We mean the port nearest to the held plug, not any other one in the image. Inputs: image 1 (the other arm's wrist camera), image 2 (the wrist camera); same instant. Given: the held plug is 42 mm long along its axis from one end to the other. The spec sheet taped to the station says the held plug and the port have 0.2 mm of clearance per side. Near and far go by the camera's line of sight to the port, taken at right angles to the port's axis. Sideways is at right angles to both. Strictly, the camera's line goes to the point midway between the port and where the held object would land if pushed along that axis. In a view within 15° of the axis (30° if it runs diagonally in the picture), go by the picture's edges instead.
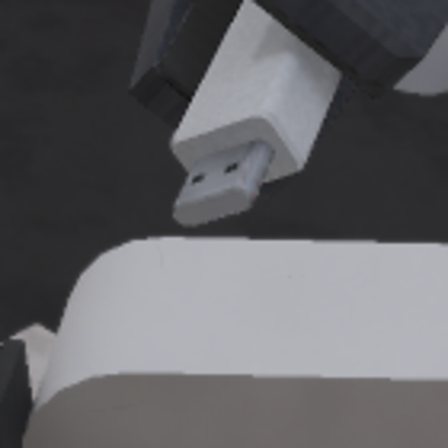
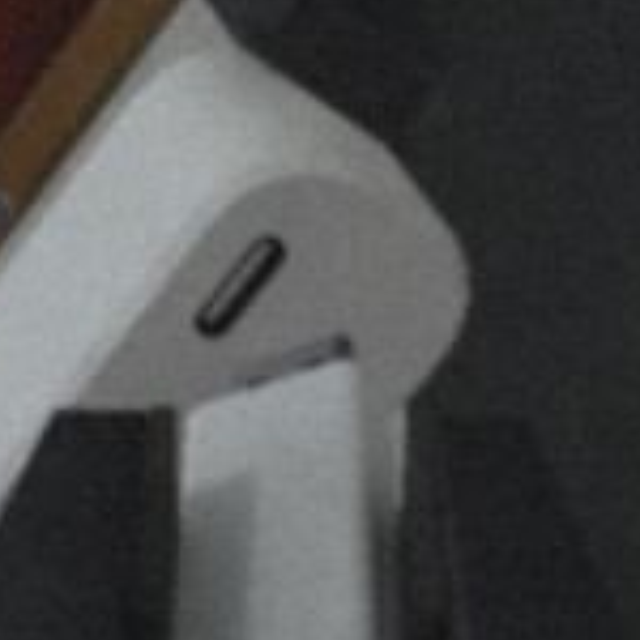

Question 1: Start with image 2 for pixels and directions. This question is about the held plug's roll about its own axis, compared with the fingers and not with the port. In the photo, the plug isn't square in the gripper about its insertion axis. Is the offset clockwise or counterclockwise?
Counterclockwise

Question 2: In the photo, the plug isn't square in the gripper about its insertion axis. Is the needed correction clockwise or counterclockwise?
Clockwise

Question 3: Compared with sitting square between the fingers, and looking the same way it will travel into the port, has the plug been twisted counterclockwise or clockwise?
counterclockwise

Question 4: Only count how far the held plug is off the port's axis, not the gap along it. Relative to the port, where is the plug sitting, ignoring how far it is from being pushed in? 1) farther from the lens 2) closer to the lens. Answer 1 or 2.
2

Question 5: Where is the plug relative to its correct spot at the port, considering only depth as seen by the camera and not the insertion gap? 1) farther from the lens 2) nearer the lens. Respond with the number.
2

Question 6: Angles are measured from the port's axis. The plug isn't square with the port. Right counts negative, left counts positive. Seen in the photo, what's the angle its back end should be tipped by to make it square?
-16°

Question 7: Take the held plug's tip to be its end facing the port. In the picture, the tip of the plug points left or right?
right

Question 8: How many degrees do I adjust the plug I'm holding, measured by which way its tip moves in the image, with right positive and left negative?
-16°

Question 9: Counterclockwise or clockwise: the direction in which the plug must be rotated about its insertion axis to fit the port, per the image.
counterclockwise
